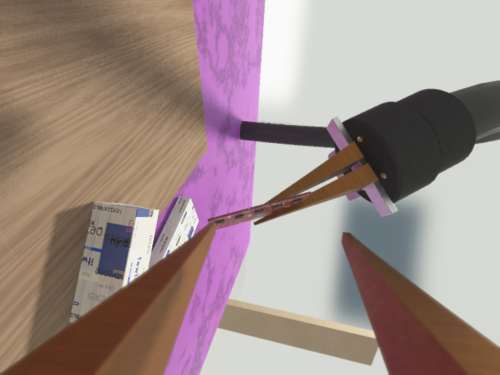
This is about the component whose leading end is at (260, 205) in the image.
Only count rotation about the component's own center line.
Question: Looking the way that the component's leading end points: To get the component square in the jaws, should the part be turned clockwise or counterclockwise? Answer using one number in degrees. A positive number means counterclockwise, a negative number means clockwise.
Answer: -11
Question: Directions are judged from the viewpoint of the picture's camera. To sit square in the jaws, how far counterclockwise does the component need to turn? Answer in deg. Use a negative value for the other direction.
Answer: 11
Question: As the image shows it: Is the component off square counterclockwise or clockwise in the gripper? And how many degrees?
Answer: clockwise, 11°
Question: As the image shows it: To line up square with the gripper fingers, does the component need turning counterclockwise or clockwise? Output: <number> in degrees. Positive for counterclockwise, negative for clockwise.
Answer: 11
